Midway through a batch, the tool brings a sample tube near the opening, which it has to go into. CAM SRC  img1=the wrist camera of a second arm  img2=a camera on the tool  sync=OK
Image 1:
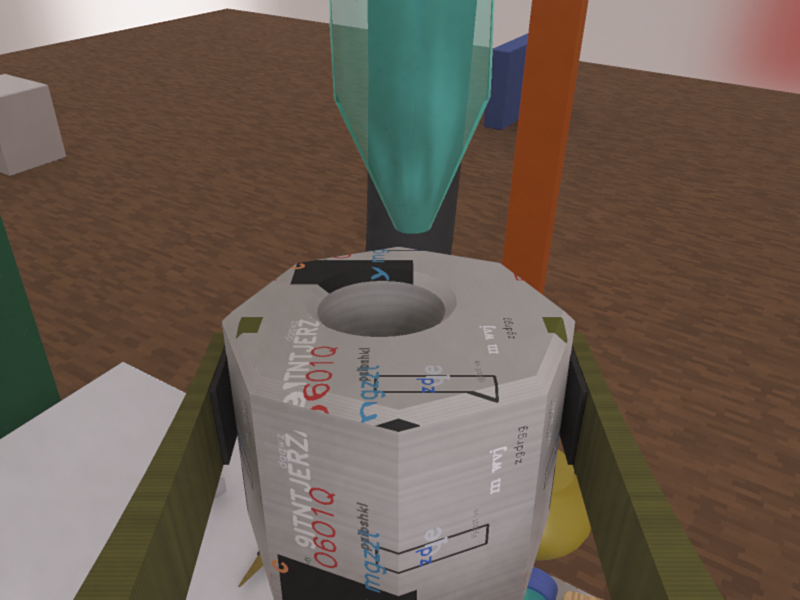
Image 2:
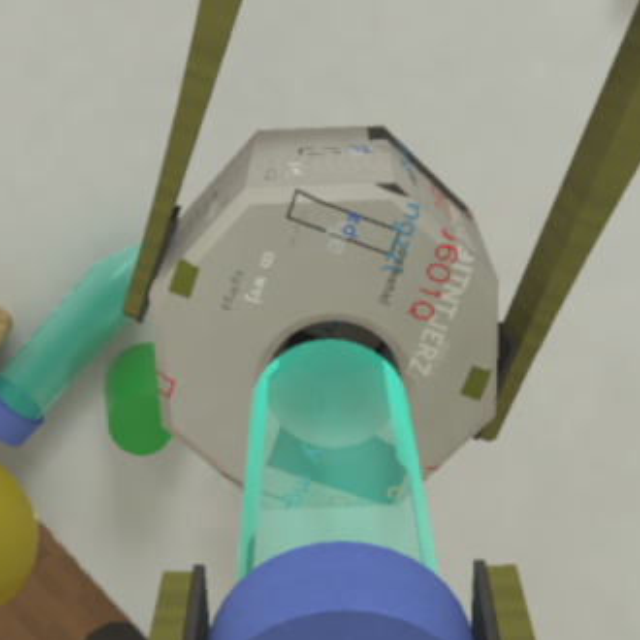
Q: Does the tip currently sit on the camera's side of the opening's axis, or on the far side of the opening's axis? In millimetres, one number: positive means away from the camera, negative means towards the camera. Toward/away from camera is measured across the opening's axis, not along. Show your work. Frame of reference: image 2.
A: Image 2: tip at [327, 361], opening at [333, 389]
Image 1: tip at [412, 227], opening at [381, 299]
Let g be the gap along the axis, d the offset away from image 2's camera, and s the offset to the right in image 2
s ≈ -1.1 mm
In image 2 it looks -4.3 mm out along the axis: 0.38 g + 0.93 d + 0.01 s = -4.3
In image 1 it looks 11.3 mm out along the axis: 0.89 g + 0.43 d - 0.15 s = 11.3
Solving: g = 18.4 mm, d = -12.1 mm
So: -12.1
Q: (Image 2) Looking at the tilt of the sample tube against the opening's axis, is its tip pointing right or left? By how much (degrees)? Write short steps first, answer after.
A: Tip at [327, 361]
50 mm back along its center line: [333, 512]
If it were straight, that would be at [327, 510]
The difference has a component of 5.9 px right
At about 8.22 px/mm, that's 5.9 / 8.22 = 0.7 mm
Its rear end leans asin(0.7 / 50) = 1° that way, so its tip points left
So: left, 1°
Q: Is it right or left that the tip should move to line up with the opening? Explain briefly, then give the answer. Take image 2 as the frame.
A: Tip at [327, 361], opening at [333, 389]
Gap along the axis ≈ 18.3 mm
Pushed straight in, it lands at [326, 322]
Its miss has a component of 6.3 px left
Scale that way ≈ 5.9 px/mm
Offset = 6.3 / 5.9 = 1.1 mm
So: right
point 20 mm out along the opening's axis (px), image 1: [379, 194]
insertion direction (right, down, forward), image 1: [0.00, 0.89, 0.46]
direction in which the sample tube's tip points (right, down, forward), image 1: [0.02, 0.89, 0.46]
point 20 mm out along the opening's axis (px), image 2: [334, 437]
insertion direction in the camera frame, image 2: [0.01, -0.46, 0.89]
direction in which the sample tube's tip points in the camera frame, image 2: [0.00, -0.46, 0.89]
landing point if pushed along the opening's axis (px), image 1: [411, 328]
